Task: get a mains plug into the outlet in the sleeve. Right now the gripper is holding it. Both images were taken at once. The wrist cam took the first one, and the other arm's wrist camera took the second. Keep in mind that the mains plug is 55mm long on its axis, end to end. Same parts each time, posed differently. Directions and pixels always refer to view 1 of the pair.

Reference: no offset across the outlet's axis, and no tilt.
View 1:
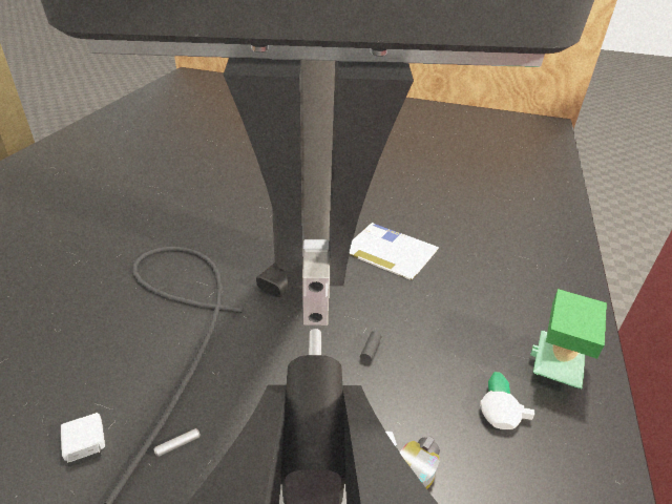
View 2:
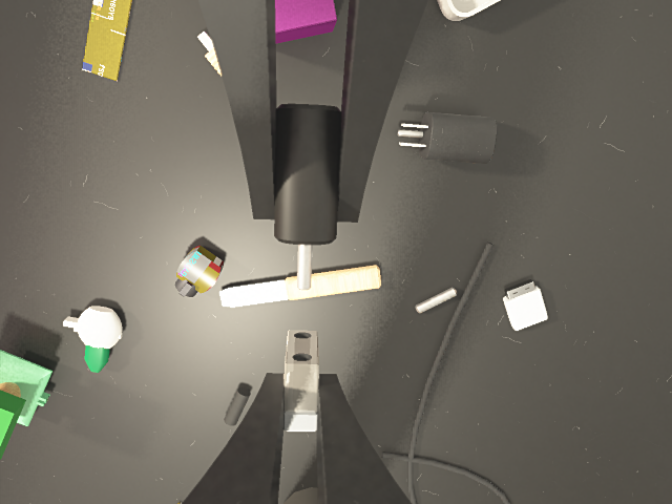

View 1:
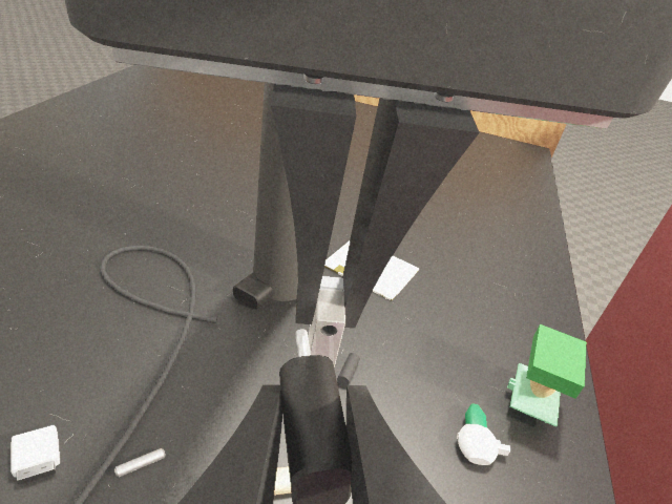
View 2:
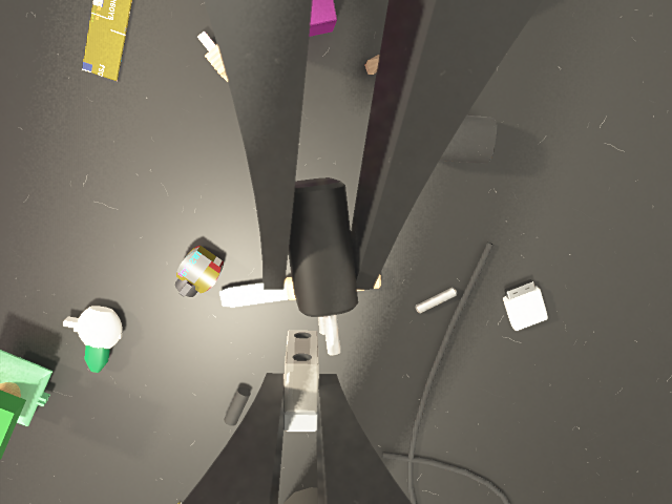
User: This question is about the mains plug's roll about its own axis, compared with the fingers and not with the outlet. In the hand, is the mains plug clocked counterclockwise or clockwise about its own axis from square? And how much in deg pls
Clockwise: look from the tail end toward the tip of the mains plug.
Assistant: 0 degrees

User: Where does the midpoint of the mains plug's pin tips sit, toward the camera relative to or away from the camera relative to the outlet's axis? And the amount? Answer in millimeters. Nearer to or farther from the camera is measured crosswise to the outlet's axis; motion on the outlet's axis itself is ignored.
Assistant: Toward, 0.7 mm

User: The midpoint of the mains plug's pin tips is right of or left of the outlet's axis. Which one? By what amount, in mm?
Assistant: Left, 9.4 mm

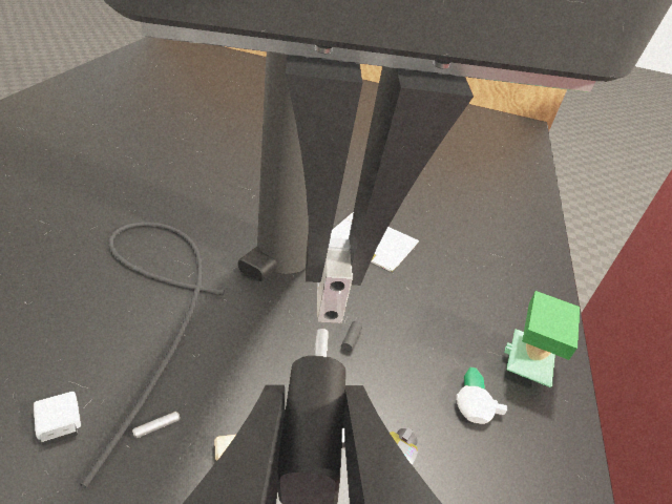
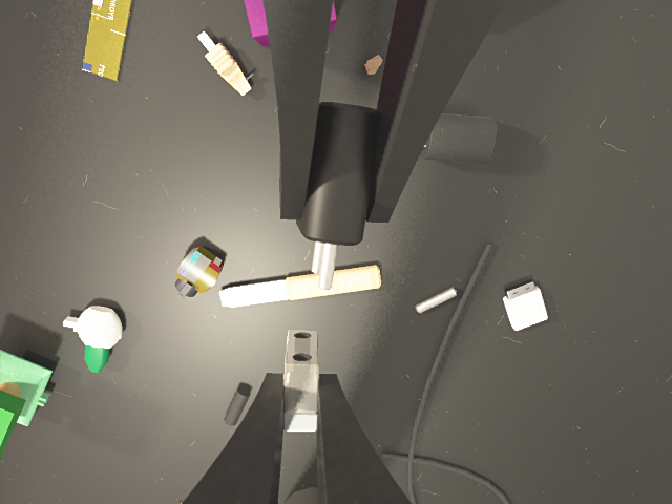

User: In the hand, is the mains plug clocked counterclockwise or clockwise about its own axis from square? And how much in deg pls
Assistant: 0 degrees

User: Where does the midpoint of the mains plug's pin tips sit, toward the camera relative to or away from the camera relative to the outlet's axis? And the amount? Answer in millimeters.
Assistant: Toward, 1.7 mm

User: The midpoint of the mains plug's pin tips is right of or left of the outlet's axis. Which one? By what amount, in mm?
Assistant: Left, 5.3 mm
